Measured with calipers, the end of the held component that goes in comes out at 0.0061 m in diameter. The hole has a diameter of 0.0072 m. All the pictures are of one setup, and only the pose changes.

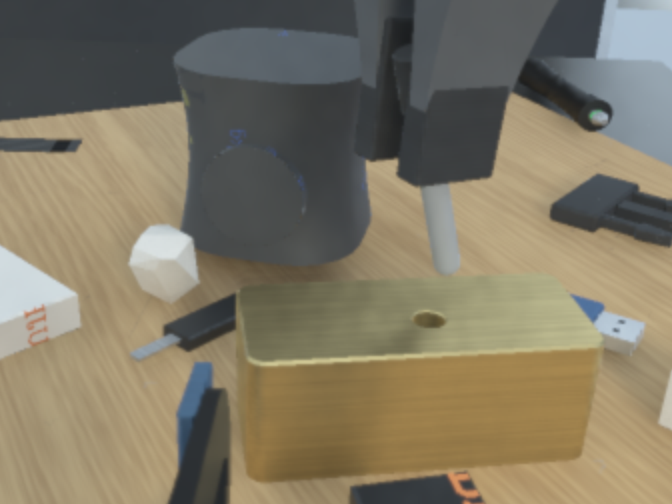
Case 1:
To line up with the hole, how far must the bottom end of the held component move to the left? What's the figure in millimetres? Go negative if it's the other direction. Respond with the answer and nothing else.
3
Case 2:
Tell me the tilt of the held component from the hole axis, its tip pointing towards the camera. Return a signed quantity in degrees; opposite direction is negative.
-9
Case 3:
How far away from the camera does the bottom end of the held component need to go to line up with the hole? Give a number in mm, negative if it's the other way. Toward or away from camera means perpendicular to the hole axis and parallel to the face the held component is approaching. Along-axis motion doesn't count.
-11
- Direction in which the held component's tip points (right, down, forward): [0.20, 0.80, 0.57]

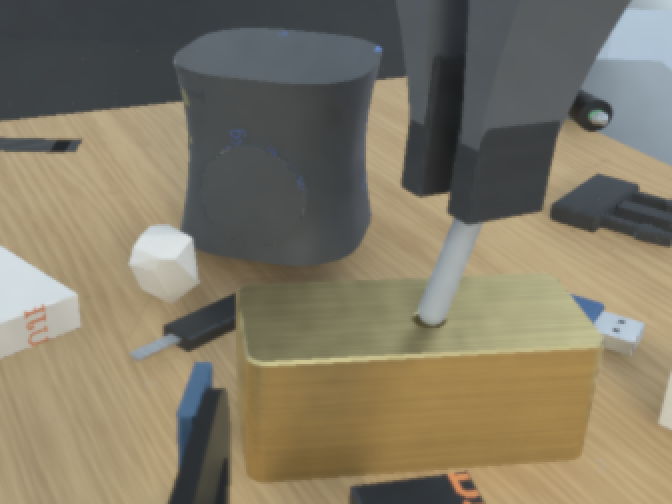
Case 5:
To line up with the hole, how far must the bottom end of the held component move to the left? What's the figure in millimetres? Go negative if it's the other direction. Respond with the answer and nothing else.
0
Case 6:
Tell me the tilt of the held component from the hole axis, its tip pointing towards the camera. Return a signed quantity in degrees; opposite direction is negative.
13
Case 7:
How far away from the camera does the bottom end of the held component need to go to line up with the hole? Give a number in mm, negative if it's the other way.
2
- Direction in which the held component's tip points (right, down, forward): [-0.32, 0.90, 0.29]

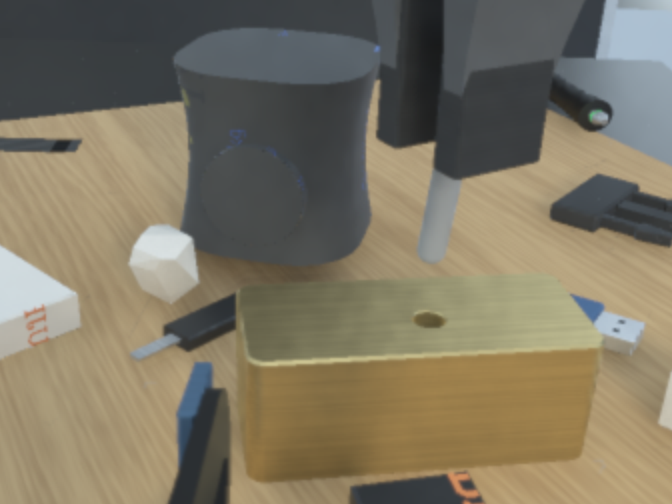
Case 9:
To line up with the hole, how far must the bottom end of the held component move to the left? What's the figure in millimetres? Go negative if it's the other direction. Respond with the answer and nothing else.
-1
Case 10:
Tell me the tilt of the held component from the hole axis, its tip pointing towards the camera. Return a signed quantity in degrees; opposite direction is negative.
-11
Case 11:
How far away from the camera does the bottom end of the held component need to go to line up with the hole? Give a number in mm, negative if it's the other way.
1
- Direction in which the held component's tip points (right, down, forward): [-0.10, 0.77, 0.64]

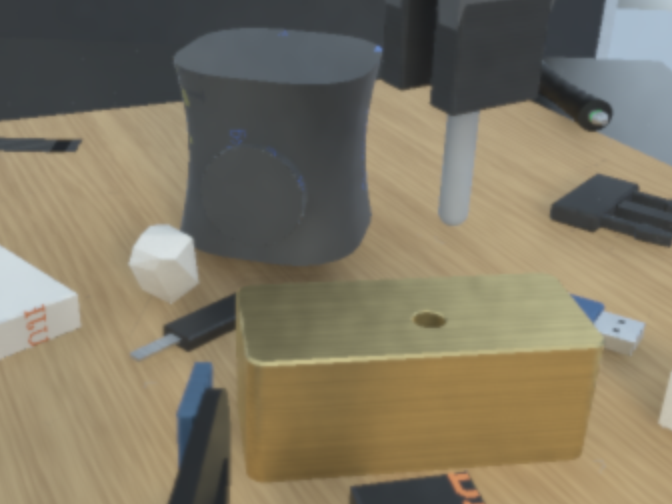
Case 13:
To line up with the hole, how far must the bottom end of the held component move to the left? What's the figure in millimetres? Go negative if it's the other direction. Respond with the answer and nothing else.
3
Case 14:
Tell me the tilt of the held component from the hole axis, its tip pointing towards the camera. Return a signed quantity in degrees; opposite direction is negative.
-2
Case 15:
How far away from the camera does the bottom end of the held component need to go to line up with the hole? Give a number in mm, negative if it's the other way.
3
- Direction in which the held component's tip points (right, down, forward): [-0.02, 0.86, 0.51]

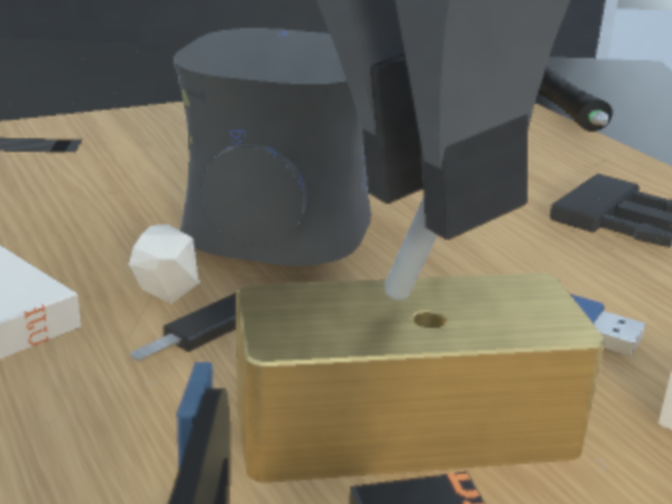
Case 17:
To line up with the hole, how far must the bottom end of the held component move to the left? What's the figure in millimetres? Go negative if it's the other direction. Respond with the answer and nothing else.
-8
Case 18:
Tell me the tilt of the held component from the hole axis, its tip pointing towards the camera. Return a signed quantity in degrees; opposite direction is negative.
-8
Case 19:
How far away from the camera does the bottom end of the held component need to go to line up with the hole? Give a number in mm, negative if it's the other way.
-3
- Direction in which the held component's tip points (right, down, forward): [-0.30, 0.75, 0.59]

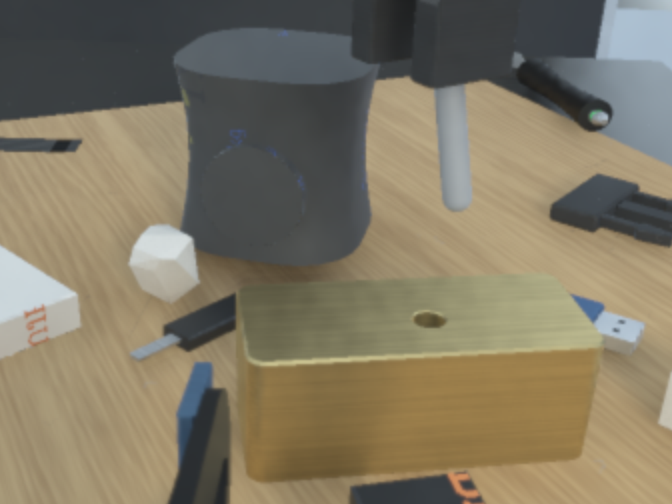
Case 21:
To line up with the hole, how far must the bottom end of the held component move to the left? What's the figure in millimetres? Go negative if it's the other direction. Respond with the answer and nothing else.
4
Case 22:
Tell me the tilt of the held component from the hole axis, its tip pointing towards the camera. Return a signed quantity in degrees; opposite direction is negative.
11
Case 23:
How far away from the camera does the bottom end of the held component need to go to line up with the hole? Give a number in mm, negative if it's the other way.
1
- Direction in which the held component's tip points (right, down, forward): [0.11, 0.95, 0.28]

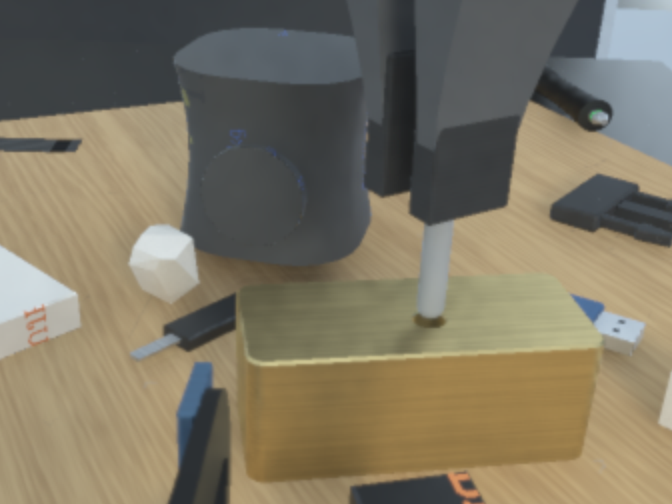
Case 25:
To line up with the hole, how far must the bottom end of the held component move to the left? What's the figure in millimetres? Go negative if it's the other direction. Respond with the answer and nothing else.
0
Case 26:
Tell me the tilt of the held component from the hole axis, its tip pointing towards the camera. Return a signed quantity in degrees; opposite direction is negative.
0
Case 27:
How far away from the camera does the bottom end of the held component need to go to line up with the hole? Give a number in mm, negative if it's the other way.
0
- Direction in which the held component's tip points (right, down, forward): [-0.04, 0.88, 0.48]
